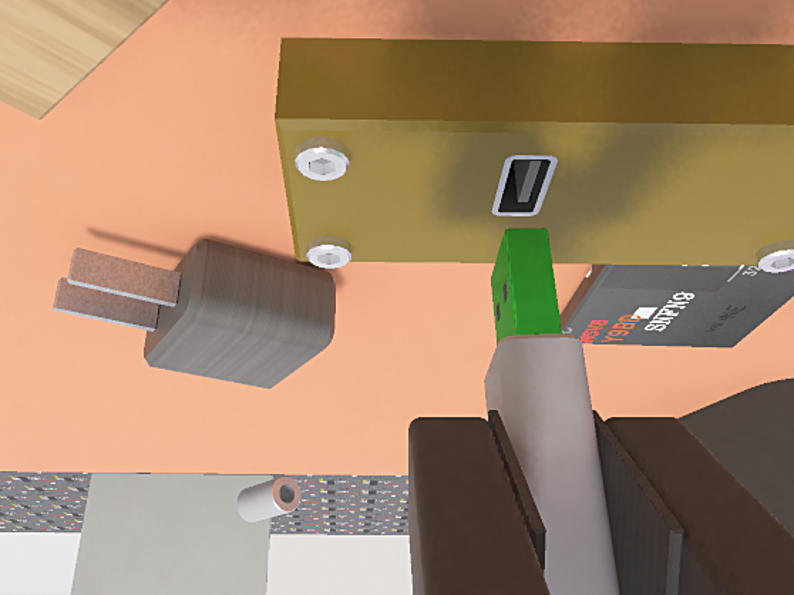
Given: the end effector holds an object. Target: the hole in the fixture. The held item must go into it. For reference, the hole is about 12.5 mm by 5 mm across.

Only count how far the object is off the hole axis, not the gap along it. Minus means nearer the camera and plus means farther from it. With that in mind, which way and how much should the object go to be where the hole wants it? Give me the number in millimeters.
+11.7 mm
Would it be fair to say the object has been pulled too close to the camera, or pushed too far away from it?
pulled
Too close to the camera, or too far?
Too close.
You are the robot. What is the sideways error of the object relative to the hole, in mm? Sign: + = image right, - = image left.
-1.5 mm
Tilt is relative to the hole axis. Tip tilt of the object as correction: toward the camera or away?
As correction, the tip should be tilted 2.2° away from the camera.
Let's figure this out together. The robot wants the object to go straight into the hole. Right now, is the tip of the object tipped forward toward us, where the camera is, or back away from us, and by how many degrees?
Forward toward us, 2.2 degrees.
